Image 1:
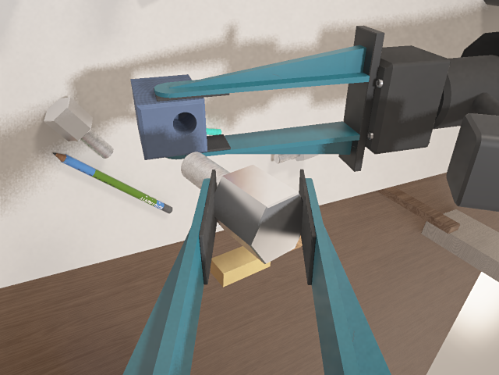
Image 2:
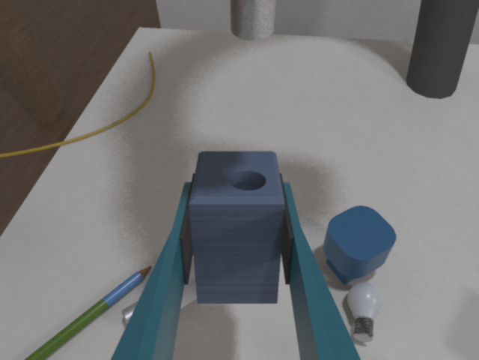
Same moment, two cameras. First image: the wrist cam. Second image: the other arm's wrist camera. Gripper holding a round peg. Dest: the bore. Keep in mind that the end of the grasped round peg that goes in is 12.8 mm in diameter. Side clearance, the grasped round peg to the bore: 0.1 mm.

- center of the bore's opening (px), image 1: (184, 123)
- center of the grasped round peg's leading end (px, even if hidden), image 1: (192, 164)
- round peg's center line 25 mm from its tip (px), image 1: (225, 188)
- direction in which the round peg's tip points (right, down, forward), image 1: [-0.62, -0.41, 0.67]
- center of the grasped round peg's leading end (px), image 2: (252, 31)
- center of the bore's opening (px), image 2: (247, 180)
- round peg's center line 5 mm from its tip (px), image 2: (252, 15)
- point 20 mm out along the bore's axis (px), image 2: (248, 128)
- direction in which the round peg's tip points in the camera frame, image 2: [0.00, 0.61, 0.79]
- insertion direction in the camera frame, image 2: [0.00, 0.85, 0.53]
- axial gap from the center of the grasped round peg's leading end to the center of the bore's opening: 49.2 mm
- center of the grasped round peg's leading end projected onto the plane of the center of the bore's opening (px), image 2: (249, 172)
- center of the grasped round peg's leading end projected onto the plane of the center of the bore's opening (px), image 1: (175, 123)

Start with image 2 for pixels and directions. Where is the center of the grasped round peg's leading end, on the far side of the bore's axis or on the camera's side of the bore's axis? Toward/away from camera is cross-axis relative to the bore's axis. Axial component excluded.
far side

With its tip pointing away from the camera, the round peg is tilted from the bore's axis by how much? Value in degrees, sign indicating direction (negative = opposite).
20

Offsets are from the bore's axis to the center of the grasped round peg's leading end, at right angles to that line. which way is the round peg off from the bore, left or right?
right

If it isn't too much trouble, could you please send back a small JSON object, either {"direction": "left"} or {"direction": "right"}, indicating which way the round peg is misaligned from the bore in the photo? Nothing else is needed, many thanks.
{"direction": "right"}

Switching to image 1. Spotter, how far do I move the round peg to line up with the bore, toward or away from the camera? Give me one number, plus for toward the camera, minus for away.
-2.3 mm
